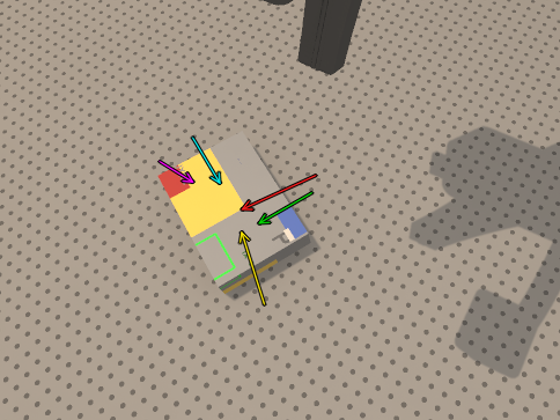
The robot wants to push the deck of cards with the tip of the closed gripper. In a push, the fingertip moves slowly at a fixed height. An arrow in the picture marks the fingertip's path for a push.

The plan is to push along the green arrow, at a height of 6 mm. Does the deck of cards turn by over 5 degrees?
Yes.

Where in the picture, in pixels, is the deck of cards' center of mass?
(233, 209)
